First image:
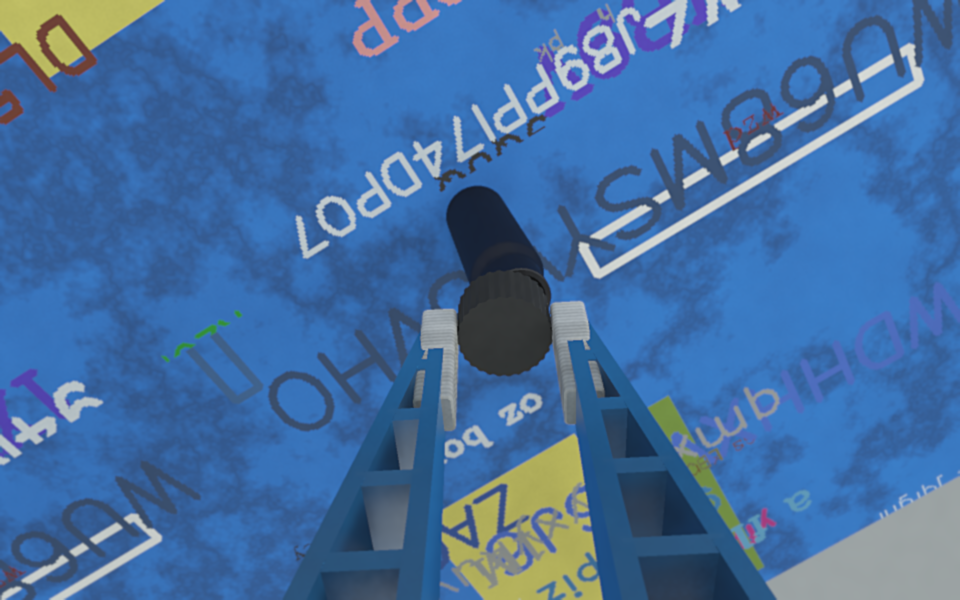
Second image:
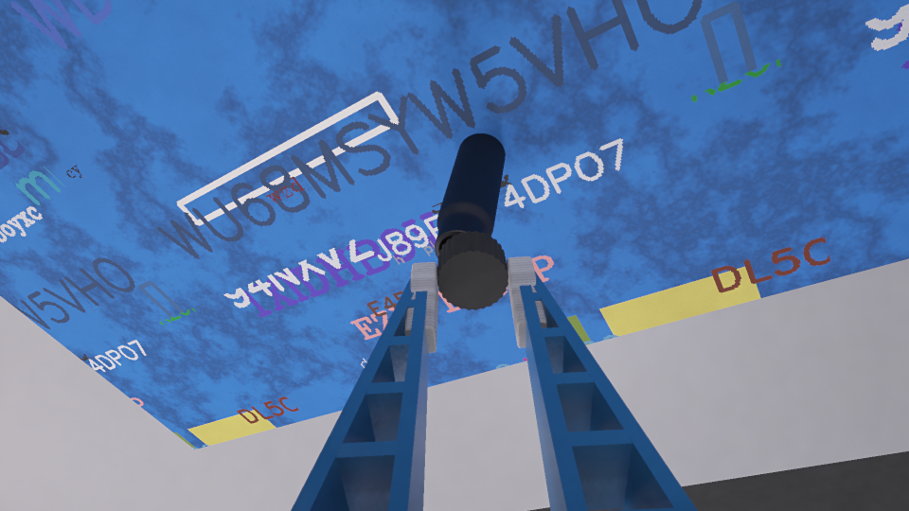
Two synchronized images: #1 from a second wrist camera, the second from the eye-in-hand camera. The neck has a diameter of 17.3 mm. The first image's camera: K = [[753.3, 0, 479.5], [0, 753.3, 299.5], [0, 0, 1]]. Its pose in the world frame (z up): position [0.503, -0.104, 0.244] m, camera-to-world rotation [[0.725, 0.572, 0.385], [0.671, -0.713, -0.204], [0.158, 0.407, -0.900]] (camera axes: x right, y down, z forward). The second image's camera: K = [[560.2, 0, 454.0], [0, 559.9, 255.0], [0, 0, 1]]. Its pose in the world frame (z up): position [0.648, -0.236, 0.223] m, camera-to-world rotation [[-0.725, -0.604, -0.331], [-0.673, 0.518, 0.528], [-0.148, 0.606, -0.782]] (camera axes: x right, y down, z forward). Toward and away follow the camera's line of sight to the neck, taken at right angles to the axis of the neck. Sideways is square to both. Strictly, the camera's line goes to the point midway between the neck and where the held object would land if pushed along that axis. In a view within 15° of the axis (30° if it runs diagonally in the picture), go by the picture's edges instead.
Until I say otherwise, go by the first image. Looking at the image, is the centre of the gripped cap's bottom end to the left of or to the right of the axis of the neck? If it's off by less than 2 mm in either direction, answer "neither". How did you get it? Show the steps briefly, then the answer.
Leading end at (503, 309), neck at (518, 300)
Gap along the axis ≈ 4.7 mm
Pushed straight on, it lands at (499, 302)
Its miss has a component of 18.2 px left
Scale that way ≈ 3.9 px/mm
Offset = 18.2 / 3.9 = 4.7 mm
Answer: left

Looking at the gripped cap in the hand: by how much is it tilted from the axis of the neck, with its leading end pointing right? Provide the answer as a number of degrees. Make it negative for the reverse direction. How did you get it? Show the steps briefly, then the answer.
Leading end at (503, 309)
10 mm back along its center line: (504, 331)
If it were straight, that would be at (510, 327)
The difference has a component of 7.8 px left
At about 4.19 px/mm, that's 7.8 / 4.19 = 1.9 mm
Its tail end leans asin(1.9 / 10) = 11° that way, so its leading end points right
Answer: 11

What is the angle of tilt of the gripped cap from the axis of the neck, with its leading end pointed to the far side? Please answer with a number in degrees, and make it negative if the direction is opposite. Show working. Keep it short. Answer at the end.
Leading end at (503, 309)
10 mm back along its center line: (504, 331)
If it were straight, that would be at (510, 327)
The difference has a component of 1.7 px to the far side
At about 3.68 px/mm, that's 1.7 / 3.68 = 0.5 mm
Its tail end leans asin(0.5 / 10) = 3° that way, so its leading end points to the near side
Answer: -3

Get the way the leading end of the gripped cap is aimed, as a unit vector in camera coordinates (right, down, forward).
[0.00, -0.52, 0.86]

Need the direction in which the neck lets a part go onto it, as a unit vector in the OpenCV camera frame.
[-0.16, -0.41, 0.90]

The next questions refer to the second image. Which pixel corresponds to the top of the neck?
(458, 251)

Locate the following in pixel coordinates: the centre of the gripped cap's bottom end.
(471, 260)

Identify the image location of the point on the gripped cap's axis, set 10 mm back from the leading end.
(472, 276)

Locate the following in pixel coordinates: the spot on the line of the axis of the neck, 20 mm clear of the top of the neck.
(449, 289)

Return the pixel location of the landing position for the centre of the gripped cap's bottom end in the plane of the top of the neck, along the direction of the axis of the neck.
(473, 252)
